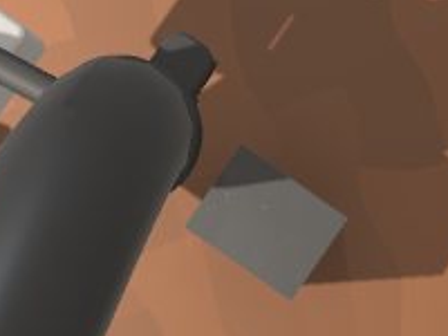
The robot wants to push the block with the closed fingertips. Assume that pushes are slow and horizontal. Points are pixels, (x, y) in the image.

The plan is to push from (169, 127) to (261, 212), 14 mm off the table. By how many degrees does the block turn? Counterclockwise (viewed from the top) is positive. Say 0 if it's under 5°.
0
